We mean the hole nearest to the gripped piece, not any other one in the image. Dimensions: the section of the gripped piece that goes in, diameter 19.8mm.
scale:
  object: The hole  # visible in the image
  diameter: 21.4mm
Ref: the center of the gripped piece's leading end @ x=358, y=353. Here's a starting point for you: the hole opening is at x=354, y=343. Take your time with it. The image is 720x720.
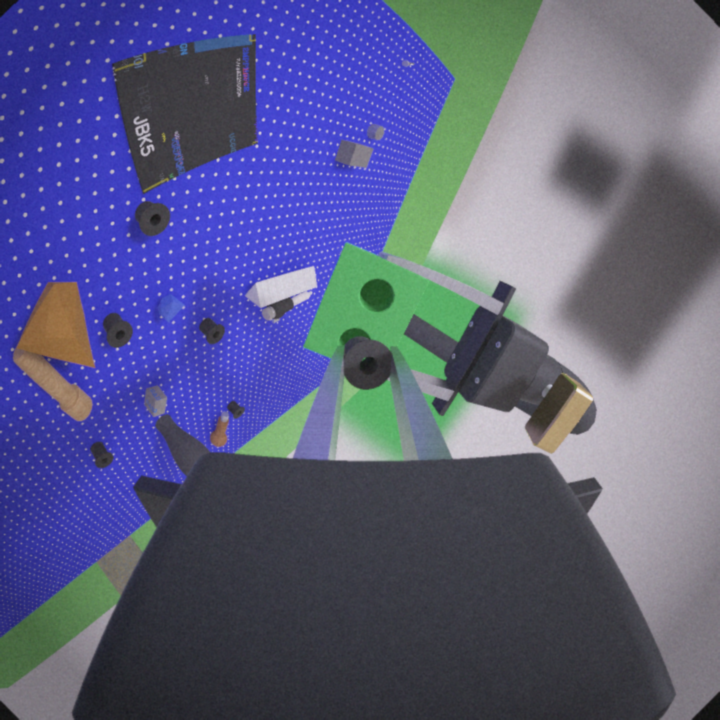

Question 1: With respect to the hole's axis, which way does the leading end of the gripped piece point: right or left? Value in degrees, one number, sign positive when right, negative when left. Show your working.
Leading end at x=358, y=353
20 mm back along its center line: x=367, y=364
If it were straight, that would be at x=358, y=367
The difference has a component of 8.7 px right
At about 1.94 px/mm, that's 8.7 / 1.94 = 4.5 mm
Its rear end leans asin(4.5 / 20) = 13° that way, so its leading end points left
Answer: -13
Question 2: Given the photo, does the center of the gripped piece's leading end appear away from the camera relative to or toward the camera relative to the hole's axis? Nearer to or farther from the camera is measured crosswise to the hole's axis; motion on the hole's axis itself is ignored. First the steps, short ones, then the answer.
Leading end at x=358, y=353, hole at x=354, y=343
Gap along the axis ≈ 26.8 mm
Pushed straight in, it lands at x=359, y=338
Its miss has a component of 6.0 px toward the camera
Scale that way ≈ 1.43 px/mm
Offset = 6.0 / 1.43 = 4.2 mm
Answer: toward
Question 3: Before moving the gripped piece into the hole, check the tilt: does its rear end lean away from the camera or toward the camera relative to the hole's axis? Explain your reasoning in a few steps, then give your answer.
Leading end at x=358, y=353
20 mm back along its center line: x=367, y=364
If it were straight, that would be at x=358, y=367
The difference has a component of 3.2 px toward the camera
At about 1.77 px/mm, that's 3.2 / 1.77 = 1.8 mm
Its rear end leans asin(1.8 / 20) = 5° that way, so its leading end points away from the camera
Answer: toward
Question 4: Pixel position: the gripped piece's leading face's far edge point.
x=358, y=369
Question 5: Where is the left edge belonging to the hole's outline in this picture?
x=338, y=343
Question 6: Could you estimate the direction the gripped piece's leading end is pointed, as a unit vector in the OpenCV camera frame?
[-0.21, -0.30, 0.93]
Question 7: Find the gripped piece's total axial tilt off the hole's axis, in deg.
14 deg
